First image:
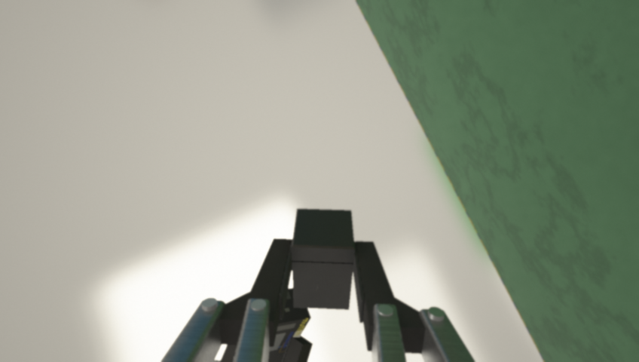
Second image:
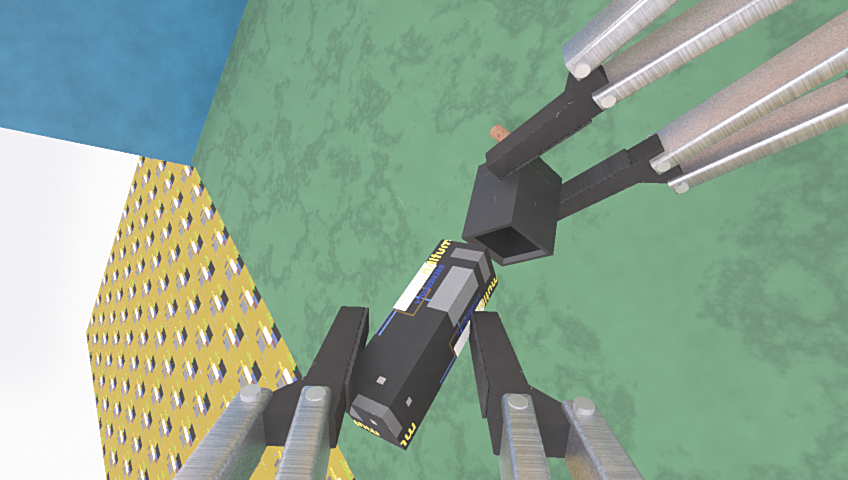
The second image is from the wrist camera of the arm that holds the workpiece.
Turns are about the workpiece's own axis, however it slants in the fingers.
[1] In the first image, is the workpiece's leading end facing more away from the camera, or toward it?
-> Toward
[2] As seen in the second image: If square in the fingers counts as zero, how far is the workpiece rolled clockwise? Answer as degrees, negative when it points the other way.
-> -22
